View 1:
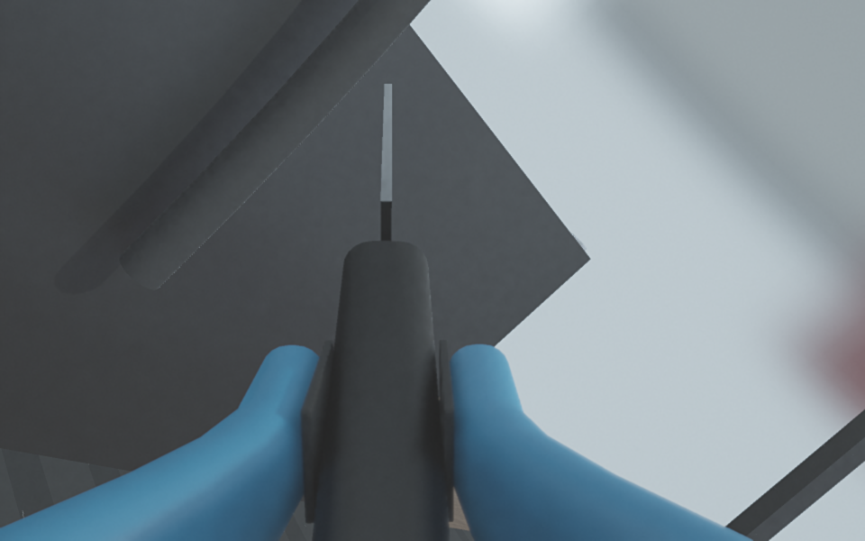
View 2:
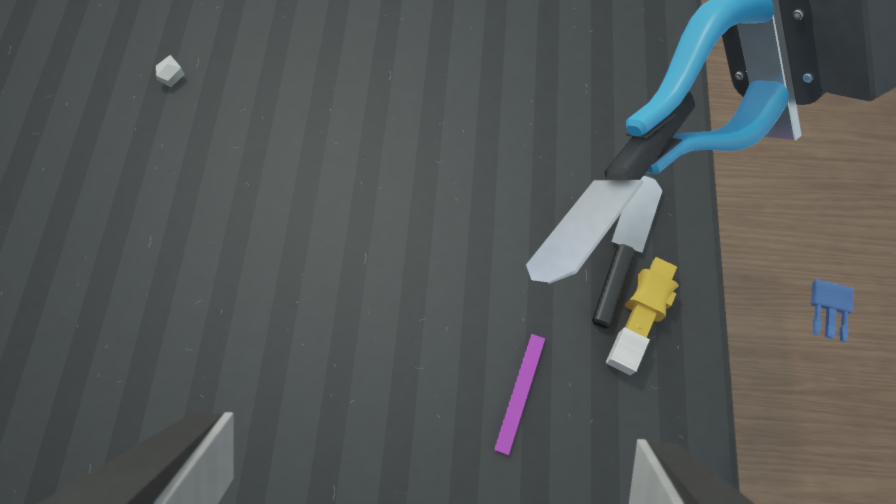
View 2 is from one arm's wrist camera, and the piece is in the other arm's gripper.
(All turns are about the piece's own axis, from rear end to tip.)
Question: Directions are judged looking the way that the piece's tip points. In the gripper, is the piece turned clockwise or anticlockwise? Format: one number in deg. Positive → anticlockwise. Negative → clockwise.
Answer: -1.6
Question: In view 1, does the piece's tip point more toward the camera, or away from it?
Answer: Away
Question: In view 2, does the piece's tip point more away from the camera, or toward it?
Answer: Toward
